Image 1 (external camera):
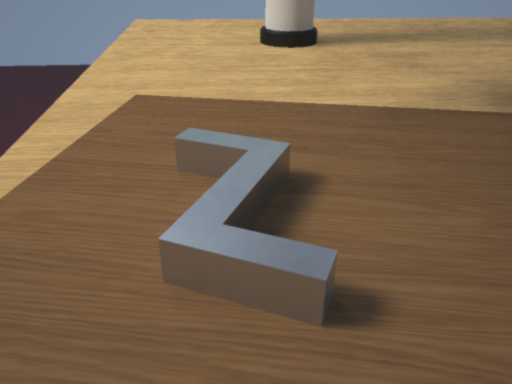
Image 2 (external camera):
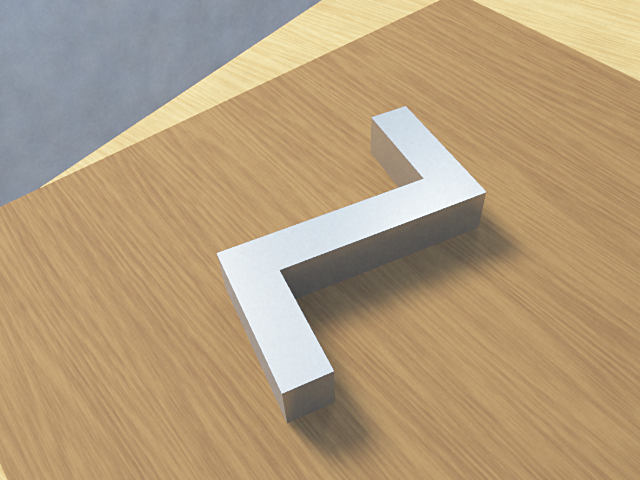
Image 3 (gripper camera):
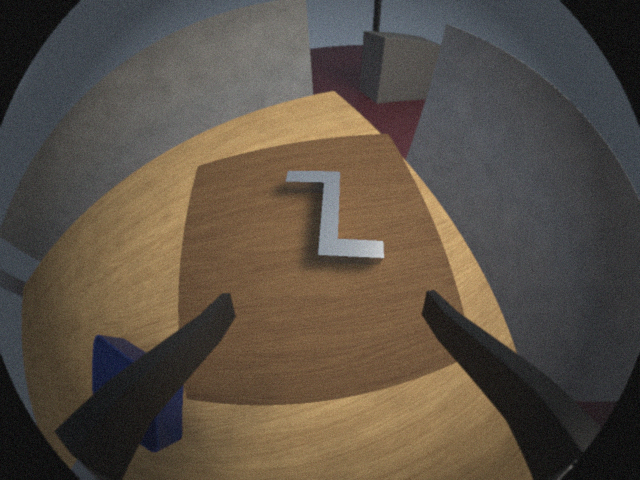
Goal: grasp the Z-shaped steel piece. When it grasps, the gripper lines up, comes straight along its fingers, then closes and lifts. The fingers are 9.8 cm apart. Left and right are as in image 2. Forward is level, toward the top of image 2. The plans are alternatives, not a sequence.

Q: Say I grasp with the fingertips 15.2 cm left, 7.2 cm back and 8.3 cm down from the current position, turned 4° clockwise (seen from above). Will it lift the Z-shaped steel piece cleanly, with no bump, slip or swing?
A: No

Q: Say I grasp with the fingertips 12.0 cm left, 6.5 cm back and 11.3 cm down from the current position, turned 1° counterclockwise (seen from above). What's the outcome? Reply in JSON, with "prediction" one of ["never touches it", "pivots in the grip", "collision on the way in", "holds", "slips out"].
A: {"prediction": "holds"}

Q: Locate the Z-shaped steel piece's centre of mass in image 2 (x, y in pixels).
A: [355, 239]

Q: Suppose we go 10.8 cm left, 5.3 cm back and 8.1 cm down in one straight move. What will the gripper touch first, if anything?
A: Nothing

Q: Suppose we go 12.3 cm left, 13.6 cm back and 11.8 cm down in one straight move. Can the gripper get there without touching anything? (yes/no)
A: no

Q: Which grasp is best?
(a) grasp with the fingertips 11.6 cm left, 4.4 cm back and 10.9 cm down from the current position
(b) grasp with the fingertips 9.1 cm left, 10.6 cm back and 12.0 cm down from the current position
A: (a)

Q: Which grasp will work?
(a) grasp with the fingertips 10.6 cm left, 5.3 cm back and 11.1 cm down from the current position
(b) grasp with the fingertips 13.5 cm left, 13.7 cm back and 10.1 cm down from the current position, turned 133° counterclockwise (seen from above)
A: (a)

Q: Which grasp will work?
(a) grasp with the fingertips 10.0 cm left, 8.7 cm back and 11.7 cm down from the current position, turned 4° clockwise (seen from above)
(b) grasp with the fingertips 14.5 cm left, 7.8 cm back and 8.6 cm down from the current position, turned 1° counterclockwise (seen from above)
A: (a)

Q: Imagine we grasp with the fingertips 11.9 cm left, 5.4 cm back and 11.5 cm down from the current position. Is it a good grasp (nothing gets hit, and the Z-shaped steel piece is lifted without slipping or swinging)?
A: Yes.

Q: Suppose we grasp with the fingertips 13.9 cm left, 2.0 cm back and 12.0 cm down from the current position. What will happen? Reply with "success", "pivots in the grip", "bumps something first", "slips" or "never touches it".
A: bumps something first

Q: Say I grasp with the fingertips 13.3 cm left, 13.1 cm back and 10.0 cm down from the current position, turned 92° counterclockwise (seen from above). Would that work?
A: No

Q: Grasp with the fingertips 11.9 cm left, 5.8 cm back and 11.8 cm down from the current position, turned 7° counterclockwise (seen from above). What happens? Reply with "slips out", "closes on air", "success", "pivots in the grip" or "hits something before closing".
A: success
